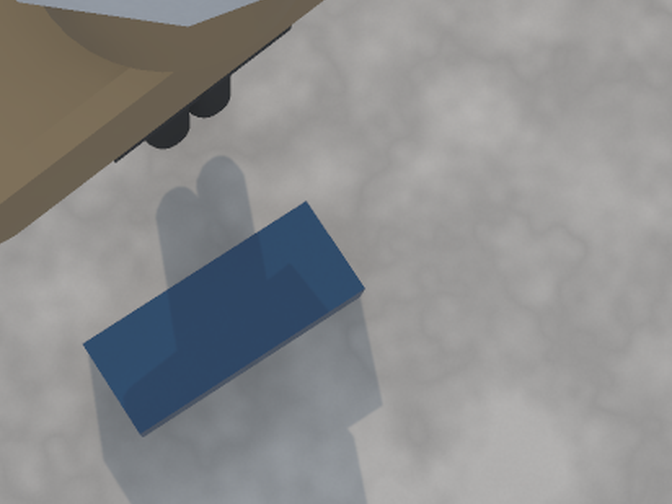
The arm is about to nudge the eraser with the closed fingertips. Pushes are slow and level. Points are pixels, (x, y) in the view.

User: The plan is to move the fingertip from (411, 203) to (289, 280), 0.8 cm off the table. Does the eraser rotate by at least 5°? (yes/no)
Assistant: no
